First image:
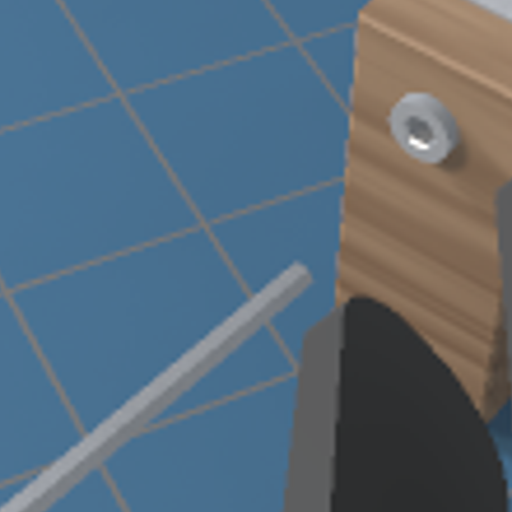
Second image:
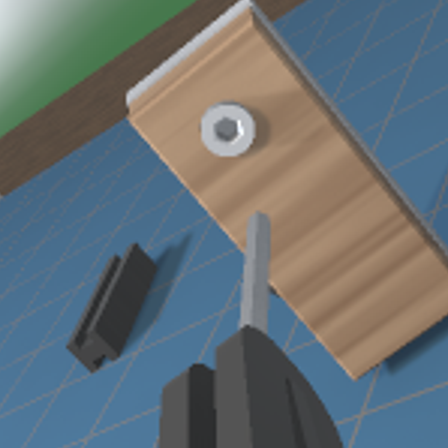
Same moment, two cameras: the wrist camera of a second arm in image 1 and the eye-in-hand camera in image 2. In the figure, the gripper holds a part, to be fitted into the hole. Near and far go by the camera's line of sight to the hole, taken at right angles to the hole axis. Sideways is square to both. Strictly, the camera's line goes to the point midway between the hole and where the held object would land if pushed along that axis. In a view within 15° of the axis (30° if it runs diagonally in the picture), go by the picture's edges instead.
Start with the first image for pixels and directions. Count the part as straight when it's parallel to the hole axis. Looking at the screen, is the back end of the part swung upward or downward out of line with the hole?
upward
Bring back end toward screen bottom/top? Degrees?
Toward screen bottom, 4°
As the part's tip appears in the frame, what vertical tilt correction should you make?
Tip tilted up
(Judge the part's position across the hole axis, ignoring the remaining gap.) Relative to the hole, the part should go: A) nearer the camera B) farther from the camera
A
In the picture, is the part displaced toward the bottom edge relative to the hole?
Yes
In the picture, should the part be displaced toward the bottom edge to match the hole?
No
